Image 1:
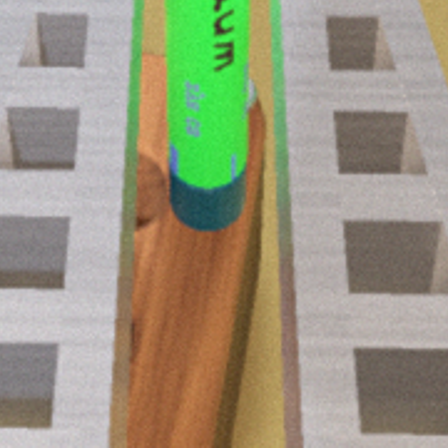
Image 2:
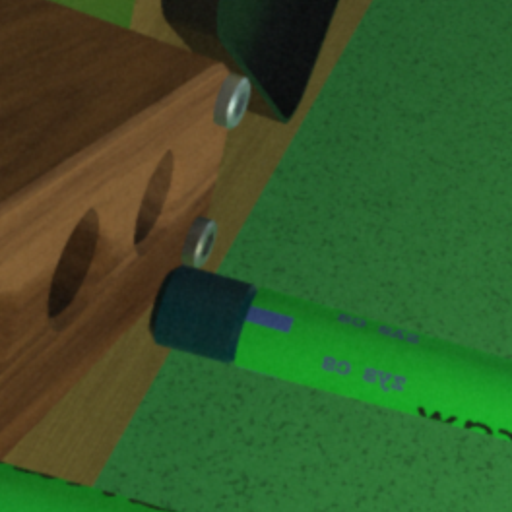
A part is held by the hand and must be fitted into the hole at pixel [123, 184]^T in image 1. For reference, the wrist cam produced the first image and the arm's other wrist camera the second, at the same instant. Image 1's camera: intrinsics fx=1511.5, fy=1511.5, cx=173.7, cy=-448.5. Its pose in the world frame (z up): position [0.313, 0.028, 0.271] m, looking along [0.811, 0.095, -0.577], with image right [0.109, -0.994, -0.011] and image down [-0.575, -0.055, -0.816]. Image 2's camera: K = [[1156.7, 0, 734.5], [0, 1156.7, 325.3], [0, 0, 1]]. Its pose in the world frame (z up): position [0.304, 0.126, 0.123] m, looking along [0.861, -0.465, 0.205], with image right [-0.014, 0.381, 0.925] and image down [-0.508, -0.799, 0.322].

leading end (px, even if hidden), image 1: (207, 201)
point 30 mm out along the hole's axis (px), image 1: (116, 44)
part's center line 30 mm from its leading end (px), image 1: (207, 48)
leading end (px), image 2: (161, 301)
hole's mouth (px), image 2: (161, 199)
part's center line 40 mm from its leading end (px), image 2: (490, 394)
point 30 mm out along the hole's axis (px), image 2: (414, 284)
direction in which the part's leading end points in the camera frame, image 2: [-0.93, -0.29, -0.25]
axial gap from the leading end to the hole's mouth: 3 mm
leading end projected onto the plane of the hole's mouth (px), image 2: (135, 293)
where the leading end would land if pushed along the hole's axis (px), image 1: (207, 214)
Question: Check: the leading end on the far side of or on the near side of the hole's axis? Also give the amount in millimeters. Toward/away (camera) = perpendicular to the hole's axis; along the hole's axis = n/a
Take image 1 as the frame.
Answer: near side, 5 mm
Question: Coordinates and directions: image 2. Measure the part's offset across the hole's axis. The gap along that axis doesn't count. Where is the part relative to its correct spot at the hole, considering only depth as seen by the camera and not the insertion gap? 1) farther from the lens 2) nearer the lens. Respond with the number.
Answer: 1
